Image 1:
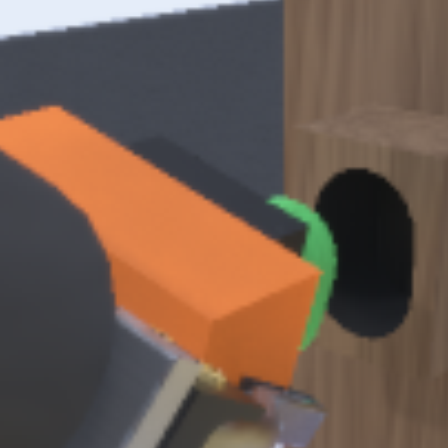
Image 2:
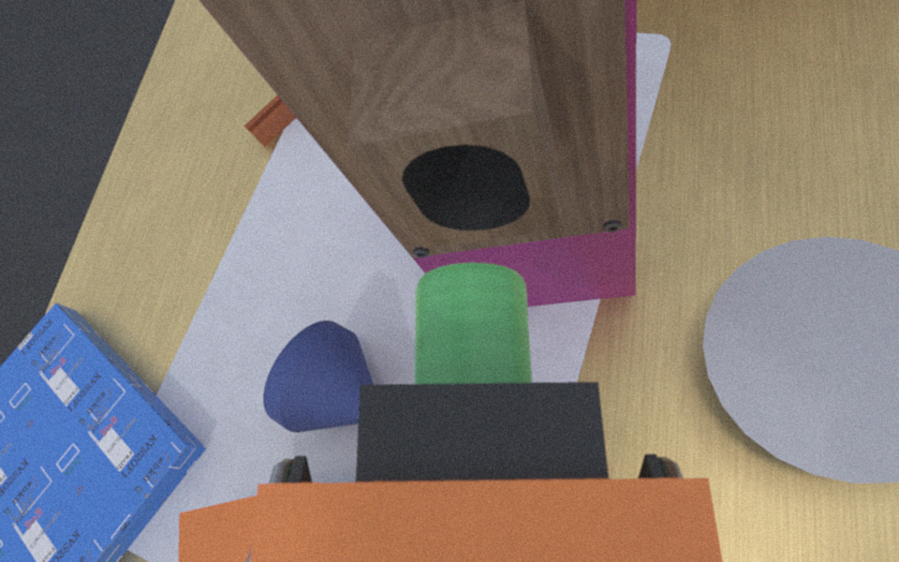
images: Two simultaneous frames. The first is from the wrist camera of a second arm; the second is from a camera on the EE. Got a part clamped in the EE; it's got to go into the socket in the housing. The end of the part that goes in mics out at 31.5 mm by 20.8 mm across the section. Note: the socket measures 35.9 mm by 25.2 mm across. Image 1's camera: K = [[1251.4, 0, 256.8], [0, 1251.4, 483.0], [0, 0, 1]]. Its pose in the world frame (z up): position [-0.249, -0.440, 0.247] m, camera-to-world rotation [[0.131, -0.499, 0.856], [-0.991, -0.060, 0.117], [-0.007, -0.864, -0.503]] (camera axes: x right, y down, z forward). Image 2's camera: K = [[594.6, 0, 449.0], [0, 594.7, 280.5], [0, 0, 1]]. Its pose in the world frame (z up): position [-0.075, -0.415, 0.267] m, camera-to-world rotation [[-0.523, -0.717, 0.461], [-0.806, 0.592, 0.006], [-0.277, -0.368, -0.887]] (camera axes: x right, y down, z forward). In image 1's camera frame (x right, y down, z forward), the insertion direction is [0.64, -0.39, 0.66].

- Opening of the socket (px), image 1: [362, 255]
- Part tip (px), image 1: [287, 275]
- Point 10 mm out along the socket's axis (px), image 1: [332, 269]
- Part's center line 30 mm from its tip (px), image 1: [180, 323]
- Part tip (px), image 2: [469, 294]
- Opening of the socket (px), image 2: [468, 193]
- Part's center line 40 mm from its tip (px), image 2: [475, 512]
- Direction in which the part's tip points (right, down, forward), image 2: [-0.01, -0.92, 0.39]
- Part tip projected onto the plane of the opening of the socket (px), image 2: [466, 185]
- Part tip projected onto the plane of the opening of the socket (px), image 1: [364, 240]
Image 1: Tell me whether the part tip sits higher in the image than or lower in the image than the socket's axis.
Higher
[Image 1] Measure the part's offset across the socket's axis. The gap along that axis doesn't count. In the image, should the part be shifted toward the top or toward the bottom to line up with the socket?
Toward the bottom
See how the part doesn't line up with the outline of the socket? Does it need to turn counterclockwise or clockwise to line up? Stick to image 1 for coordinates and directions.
counterclockwise
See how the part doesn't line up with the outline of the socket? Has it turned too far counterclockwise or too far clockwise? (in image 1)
clockwise
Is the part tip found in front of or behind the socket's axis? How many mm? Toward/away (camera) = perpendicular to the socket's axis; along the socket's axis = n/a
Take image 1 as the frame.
In front, 2 mm
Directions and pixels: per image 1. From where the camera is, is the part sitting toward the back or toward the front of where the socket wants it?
front
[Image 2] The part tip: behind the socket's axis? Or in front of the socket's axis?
In front
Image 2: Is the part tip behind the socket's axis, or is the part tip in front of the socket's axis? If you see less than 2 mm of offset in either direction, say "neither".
In front
